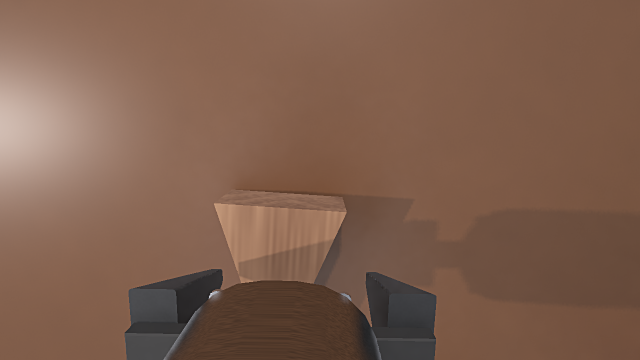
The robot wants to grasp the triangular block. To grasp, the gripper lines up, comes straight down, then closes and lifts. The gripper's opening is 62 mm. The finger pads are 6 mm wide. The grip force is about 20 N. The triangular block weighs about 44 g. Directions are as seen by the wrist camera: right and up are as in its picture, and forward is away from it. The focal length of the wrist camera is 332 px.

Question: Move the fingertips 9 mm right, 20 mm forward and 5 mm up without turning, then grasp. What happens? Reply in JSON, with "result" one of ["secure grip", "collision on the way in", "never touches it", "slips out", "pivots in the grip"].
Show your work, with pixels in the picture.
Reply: Open fingertips: [252, 254] and [377, 256]
Their height above the table: 18 mm
Way in: a finger hits the triangular block at [238, 260].
Answer: {"result": "collision on the way in"}

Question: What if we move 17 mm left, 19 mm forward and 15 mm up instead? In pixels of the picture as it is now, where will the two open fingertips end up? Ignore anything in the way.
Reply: [198, 234] and [325, 236]
